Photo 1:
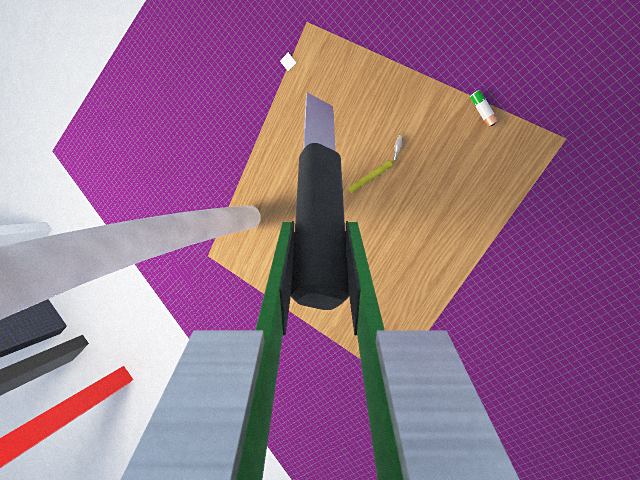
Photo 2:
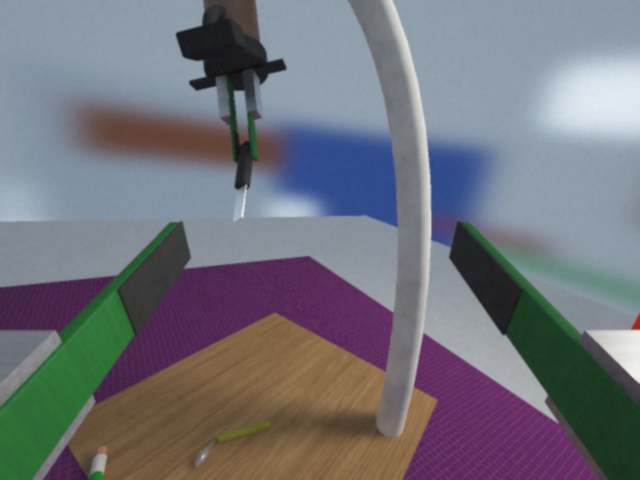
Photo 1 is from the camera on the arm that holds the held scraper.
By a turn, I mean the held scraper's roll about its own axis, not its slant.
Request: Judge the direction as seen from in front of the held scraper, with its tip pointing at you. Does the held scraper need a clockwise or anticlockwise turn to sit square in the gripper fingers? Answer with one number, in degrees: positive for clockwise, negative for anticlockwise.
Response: 30
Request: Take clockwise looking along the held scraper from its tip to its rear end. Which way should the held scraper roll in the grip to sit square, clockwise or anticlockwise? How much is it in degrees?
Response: 30° clockwise
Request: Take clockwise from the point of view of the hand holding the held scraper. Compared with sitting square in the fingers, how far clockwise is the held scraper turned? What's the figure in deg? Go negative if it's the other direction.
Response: 30
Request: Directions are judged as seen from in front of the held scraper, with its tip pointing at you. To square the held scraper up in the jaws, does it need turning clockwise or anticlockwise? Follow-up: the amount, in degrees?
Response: 30° clockwise
